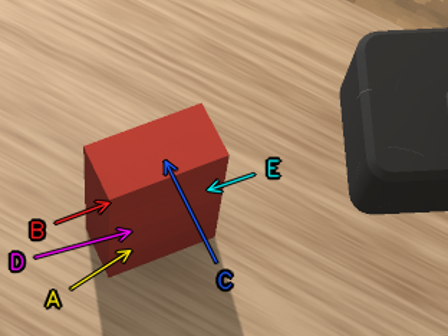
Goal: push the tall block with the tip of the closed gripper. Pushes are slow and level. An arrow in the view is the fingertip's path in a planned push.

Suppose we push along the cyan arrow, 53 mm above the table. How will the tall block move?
It slides, and turns clockwise by about 15° (seen from above).
